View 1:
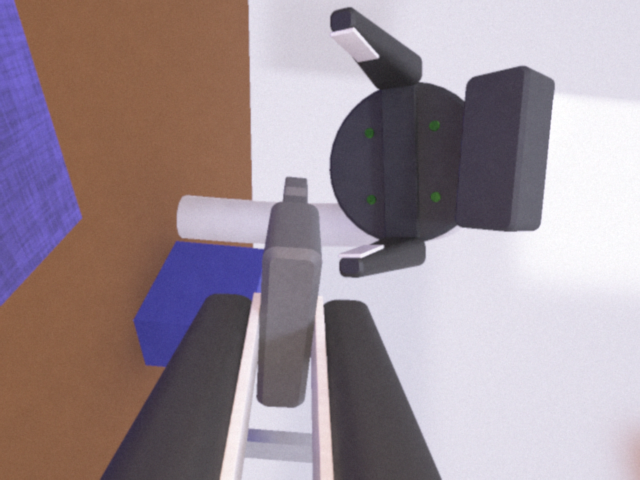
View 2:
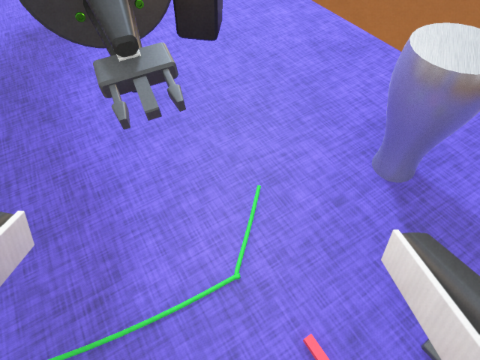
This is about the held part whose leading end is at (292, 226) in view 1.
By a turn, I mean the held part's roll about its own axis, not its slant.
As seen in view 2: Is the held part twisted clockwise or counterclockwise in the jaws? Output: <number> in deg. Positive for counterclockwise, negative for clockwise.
+1
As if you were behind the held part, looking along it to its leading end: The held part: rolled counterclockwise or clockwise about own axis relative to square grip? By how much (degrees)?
1° clockwise
